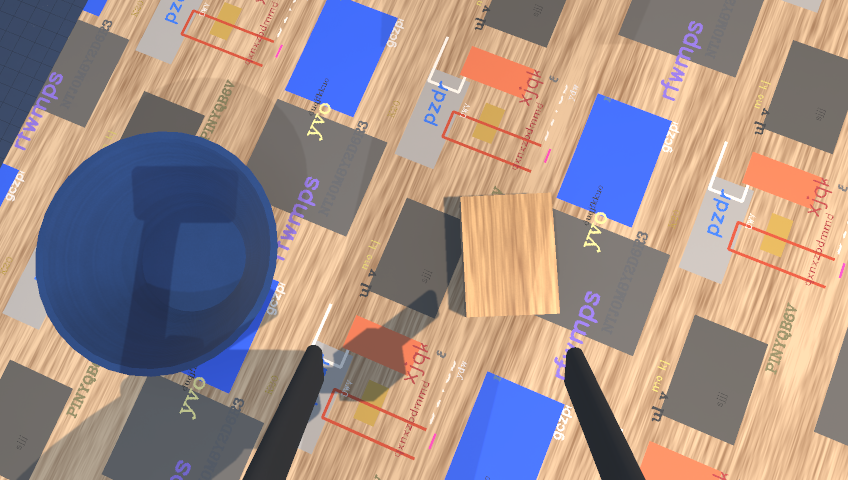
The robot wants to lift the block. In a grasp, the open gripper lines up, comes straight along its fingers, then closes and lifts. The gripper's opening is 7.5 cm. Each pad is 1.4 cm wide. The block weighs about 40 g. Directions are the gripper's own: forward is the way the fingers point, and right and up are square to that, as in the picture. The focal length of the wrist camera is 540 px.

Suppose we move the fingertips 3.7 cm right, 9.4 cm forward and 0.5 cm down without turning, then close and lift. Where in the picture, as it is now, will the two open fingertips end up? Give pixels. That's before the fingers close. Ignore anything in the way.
(441, 271) and (599, 272)

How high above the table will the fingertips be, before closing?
3.4 cm

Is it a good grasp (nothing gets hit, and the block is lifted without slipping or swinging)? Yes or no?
No
